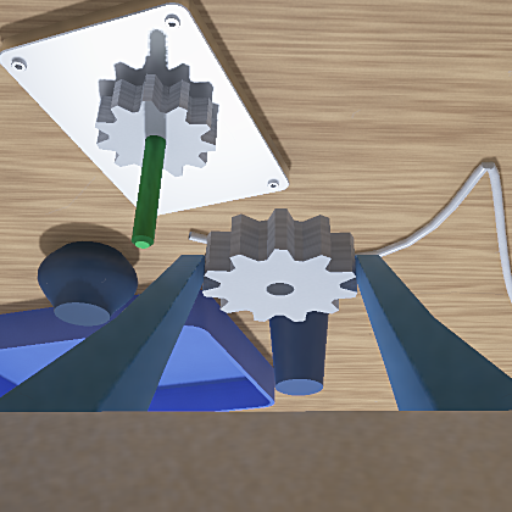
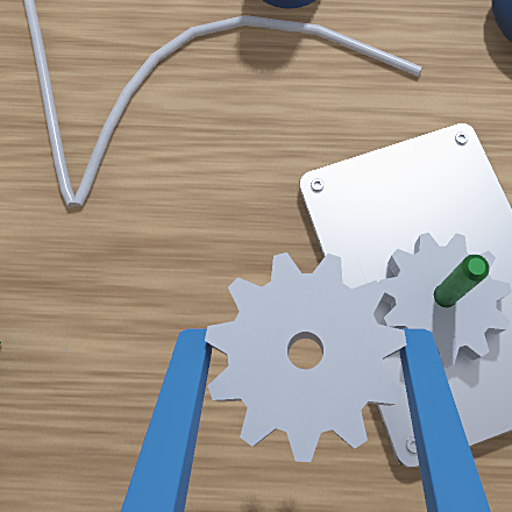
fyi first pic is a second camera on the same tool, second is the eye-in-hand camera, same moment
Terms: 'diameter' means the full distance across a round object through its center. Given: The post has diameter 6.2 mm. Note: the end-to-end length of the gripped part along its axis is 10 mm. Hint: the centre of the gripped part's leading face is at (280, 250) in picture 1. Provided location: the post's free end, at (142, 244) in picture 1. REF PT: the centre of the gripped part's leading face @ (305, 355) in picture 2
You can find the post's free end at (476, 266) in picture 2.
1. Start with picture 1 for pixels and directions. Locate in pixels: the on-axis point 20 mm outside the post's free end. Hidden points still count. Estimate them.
(133, 310)
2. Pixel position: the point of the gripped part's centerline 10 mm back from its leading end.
(280, 287)
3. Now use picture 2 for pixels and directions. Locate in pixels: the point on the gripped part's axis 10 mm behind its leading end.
(305, 350)
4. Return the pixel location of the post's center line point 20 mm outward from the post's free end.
(500, 244)
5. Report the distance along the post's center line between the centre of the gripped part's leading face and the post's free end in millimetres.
14.1 mm
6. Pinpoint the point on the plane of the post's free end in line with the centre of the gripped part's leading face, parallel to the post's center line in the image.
(305, 362)
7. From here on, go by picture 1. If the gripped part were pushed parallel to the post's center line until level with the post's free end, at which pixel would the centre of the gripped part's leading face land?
(280, 202)
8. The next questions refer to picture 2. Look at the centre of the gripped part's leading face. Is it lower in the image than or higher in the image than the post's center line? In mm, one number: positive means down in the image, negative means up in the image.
20.8
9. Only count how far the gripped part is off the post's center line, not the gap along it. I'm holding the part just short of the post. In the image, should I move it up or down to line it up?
up
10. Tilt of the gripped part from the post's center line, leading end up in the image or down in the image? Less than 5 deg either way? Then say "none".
none
